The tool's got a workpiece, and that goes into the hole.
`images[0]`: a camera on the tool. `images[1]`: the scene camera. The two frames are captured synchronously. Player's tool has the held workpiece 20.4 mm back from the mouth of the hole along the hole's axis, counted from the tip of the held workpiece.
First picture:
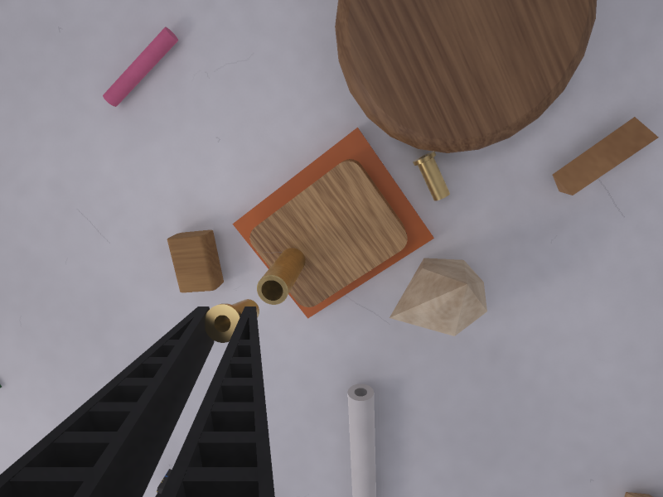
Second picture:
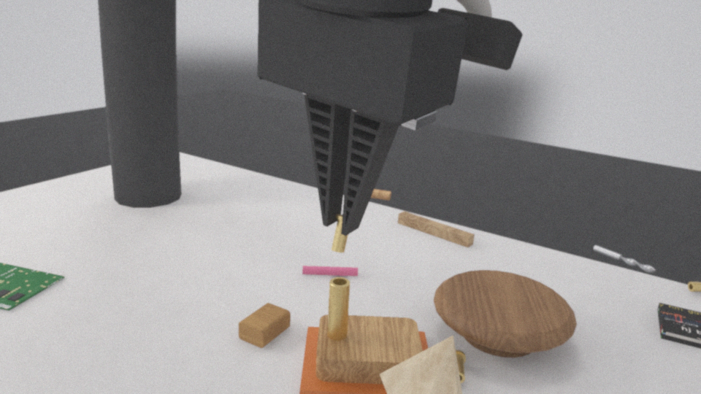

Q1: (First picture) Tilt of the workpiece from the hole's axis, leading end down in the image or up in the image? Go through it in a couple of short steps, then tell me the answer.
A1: Leading end at (247, 311)
20 mm back along its center line: (225, 322)
If it were straight, that would be at (226, 340)
The difference has a component of 16.7 px up in the image
At about 2.93 px/mm, that's 16.7 / 2.93 = 5.7 mm
Its tail end leans asin(5.7 / 20) = 17° that way, so its leading end points down in the image
Answer: down
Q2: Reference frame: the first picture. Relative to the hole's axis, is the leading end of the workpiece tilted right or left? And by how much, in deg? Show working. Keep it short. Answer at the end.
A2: Leading end at (247, 311)
20 mm back along its center line: (225, 322)
If it were straight, that would be at (226, 340)
The difference has a component of 0.4 px left
At about 3.14 px/mm, that's 0.4 / 3.14 = 0.1 mm
Its tail end leans asin(0.1 / 20) = 0° that way
Answer: 0°
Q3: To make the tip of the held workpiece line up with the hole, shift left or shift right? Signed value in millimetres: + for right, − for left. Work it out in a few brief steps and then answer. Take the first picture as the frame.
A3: Leading end at (247, 311), hole at (272, 290)
Gap along the axis ≈ 20.4 mm
Pushed straight in, it lands at (264, 288)
Its miss has a component of 7.8 px left
Scale that way ≈ 2.37 px/mm
Offset = 7.8 / 2.37 = 3.3 mm
Answer: 3.3
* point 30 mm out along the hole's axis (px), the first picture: (248, 325)
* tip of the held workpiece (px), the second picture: (337, 250)
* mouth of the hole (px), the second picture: (339, 281)
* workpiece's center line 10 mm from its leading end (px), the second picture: (341, 235)
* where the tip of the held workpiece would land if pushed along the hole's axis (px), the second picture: (336, 279)
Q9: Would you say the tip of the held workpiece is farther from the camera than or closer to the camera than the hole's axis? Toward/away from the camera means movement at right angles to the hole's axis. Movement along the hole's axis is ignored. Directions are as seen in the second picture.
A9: farther
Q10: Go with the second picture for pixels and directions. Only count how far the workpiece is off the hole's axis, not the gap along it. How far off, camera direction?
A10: 2.4 mm too far from the camera.
